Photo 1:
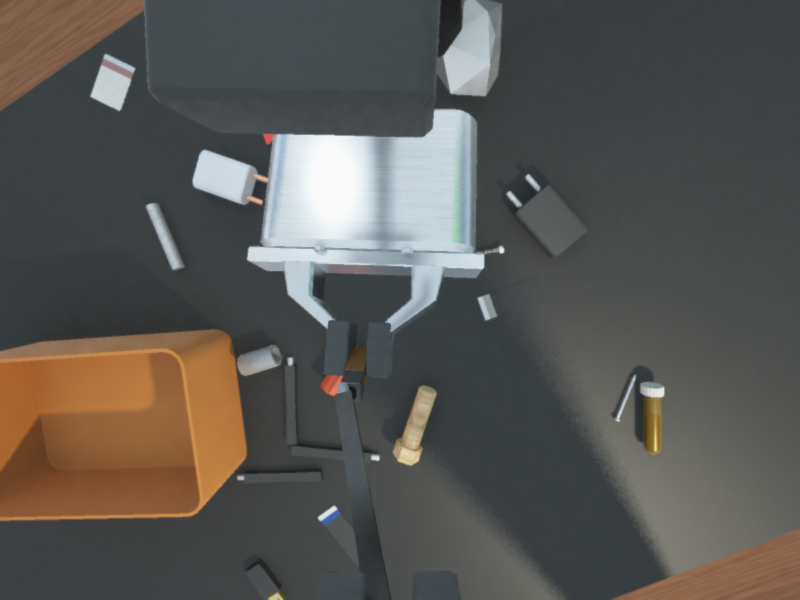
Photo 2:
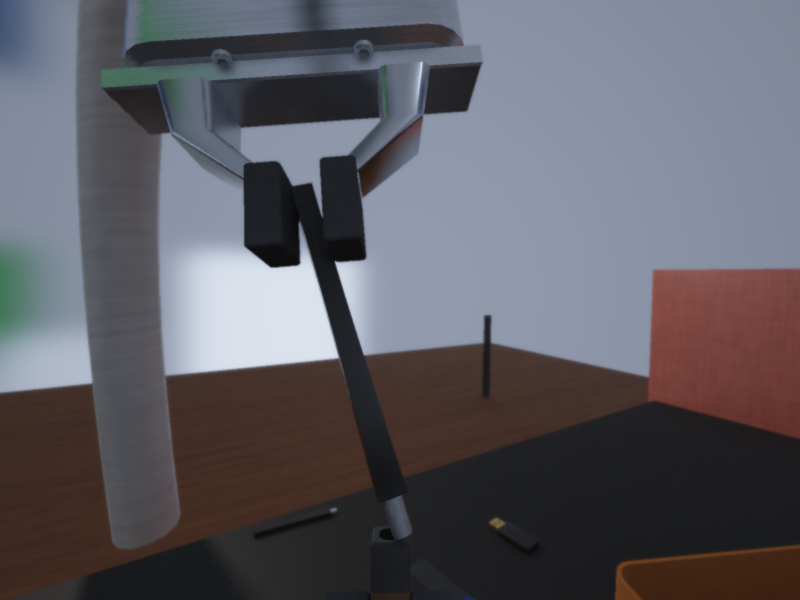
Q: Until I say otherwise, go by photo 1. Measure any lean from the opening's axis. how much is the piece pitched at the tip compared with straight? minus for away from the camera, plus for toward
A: +3°

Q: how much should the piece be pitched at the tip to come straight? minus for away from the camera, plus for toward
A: -3°

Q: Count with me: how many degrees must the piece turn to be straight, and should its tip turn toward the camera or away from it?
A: 3 degrees, away from the camera.

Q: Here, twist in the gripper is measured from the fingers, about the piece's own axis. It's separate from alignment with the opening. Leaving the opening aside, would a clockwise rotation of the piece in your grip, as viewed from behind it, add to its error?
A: No

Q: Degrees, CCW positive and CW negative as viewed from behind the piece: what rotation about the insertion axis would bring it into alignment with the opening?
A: -8°

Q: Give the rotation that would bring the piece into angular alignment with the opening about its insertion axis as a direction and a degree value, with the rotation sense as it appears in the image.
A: clockwise 8 deg

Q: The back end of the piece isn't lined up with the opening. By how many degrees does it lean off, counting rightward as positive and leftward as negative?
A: +20°

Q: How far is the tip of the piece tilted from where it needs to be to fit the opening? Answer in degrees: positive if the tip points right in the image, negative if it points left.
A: -20°

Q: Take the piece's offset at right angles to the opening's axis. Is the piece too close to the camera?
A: Yes.

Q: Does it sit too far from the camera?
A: No.

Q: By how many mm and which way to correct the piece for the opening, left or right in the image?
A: 3.1 mm right

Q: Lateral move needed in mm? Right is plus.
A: 3.1 mm

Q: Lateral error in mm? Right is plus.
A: -3.1 mm
